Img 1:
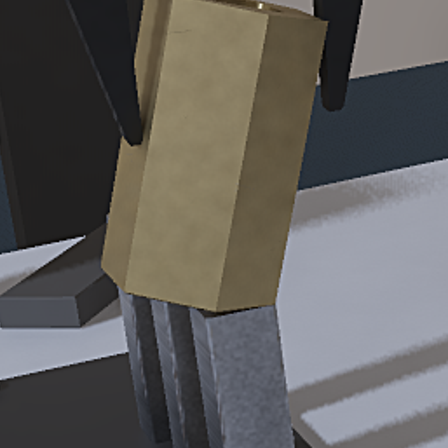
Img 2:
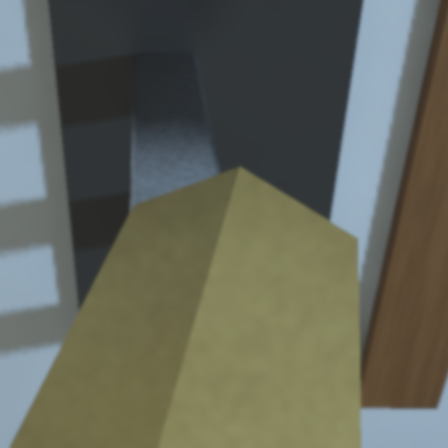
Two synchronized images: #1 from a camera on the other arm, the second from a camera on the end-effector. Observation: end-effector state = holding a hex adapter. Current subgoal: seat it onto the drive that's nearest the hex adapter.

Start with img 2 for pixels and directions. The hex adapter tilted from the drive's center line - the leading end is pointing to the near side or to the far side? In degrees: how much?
4° to the far side
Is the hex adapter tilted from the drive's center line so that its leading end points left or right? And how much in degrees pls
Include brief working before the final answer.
Leading end at (239, 268)
20 mm back along its center line: (206, 410)
If it were straight, that would be at (270, 421)
The difference has a component of 62.1 px left
At about 10.43 px/mm, that's 62.1 / 10.43 = 6.0 mm
Its tail end leans asin(6.0 / 20) = 17° that way, so its leading end points right
=> 17° right
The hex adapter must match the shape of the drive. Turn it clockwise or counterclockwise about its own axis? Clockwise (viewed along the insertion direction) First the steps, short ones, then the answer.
Across its leading end, its midline runs from (138, 250) to (352, 288)
Matched to the drive, that would run from (138, 247) to (351, 291)
So it's rolled about 3° counterclockwise
=> Clockwise
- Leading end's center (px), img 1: (187, 287)
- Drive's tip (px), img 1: (231, 301)
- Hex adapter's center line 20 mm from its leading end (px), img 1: (207, 174)
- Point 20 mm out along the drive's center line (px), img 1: (216, 191)
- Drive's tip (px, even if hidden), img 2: (178, 246)
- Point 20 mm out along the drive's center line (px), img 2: (190, 383)
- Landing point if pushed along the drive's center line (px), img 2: (234, 244)
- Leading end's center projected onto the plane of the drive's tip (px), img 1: (191, 310)
